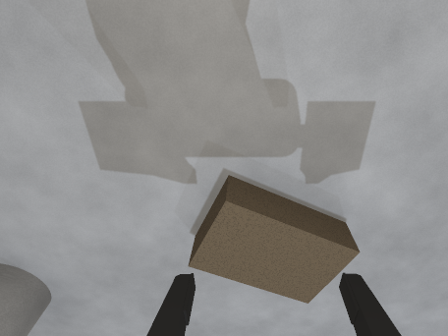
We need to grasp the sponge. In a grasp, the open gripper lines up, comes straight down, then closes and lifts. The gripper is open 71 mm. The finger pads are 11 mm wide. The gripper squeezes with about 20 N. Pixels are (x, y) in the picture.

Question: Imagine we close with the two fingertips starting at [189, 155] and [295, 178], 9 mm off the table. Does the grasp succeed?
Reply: No
